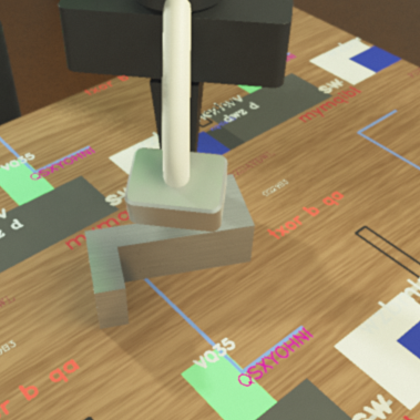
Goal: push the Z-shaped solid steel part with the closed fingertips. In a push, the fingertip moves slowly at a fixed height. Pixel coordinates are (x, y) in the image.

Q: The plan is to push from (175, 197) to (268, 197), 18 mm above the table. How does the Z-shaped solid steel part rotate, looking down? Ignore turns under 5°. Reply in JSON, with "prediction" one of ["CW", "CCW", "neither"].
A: {"prediction": "CW"}
